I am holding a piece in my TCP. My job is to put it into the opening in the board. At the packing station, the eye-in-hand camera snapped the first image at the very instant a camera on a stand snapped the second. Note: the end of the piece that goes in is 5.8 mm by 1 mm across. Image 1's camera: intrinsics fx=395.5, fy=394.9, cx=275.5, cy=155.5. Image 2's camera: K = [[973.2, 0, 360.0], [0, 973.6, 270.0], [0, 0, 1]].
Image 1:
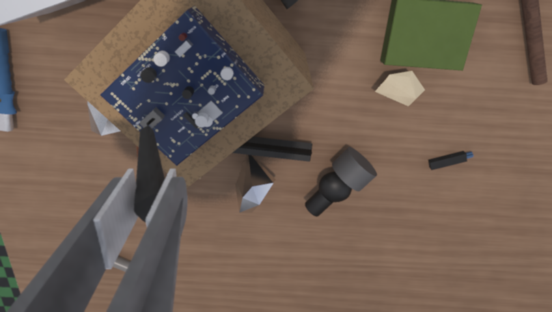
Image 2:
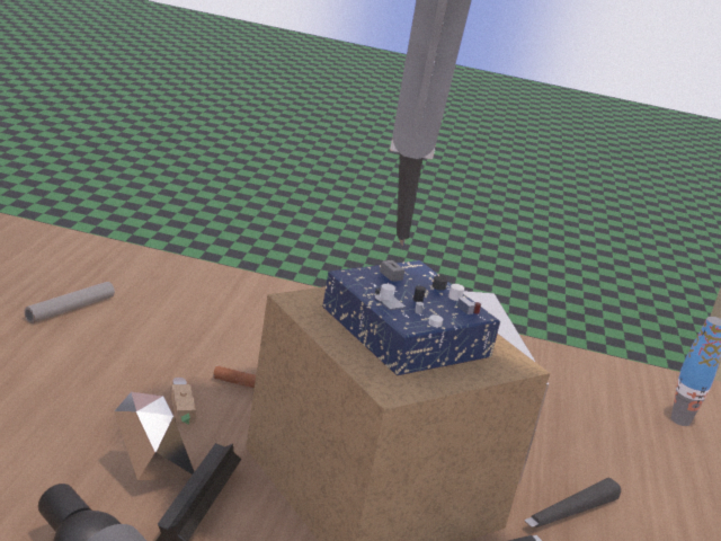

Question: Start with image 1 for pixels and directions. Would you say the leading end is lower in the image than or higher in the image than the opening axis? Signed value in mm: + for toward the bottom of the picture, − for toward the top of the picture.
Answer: -2.1

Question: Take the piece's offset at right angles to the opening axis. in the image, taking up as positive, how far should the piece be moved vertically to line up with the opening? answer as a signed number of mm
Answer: -2.1 mm

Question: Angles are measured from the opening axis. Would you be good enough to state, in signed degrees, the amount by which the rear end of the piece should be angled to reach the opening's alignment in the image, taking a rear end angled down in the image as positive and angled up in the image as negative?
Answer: -4°

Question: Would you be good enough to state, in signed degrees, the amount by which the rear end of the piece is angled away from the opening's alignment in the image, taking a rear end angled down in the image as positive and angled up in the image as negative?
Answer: +4°

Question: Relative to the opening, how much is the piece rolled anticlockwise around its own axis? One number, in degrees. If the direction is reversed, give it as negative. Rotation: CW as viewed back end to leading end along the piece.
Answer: -13

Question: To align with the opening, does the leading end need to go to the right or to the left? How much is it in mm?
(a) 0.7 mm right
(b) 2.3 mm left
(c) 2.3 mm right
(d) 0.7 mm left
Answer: b

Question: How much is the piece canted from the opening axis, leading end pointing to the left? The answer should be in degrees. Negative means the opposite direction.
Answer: +18

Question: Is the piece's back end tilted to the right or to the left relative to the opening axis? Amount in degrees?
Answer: Right, 18 deg
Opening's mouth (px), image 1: [150, 121]
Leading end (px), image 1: [146, 127]
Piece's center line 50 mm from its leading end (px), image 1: [150, 180]
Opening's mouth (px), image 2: [393, 265]
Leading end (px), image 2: [401, 243]
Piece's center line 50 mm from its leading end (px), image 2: [410, 161]
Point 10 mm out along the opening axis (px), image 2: [396, 247]
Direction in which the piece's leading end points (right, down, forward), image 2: [-0.05, 0.74, 0.68]
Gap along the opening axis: 13.6 mm
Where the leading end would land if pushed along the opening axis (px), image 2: [396, 267]
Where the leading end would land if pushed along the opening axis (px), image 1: [154, 118]

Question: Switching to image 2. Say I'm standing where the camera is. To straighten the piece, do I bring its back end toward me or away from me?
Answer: Away

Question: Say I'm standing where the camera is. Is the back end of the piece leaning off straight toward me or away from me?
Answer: Toward
